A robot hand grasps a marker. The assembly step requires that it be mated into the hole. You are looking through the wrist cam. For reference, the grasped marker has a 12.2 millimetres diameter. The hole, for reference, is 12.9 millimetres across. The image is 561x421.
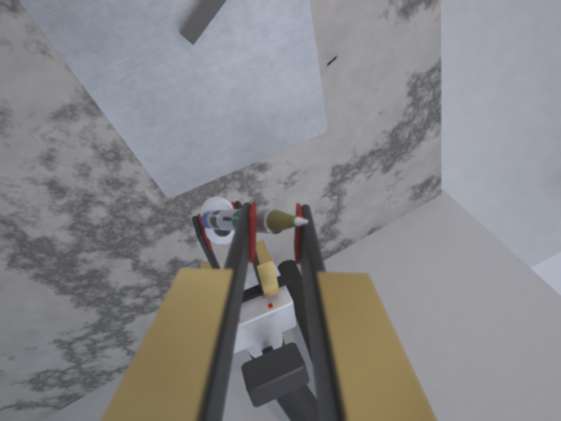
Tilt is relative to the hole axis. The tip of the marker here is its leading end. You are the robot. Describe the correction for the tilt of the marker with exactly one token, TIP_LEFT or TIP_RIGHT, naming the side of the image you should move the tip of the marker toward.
TIP_RIGHT

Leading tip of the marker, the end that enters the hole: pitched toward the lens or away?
Away

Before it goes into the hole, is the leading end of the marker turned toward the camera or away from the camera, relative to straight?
away

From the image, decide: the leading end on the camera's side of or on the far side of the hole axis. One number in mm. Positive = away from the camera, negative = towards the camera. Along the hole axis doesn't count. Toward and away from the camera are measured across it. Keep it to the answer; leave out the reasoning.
-9.8

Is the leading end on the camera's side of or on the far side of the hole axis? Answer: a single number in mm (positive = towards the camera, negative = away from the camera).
9.8
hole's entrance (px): (222, 228)
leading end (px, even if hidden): (209, 219)
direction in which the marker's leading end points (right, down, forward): [-0.58, 0.01, 0.82]
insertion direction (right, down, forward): [-0.27, -0.22, 0.93]
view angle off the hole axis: 17°
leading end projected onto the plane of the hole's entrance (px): (209, 217)
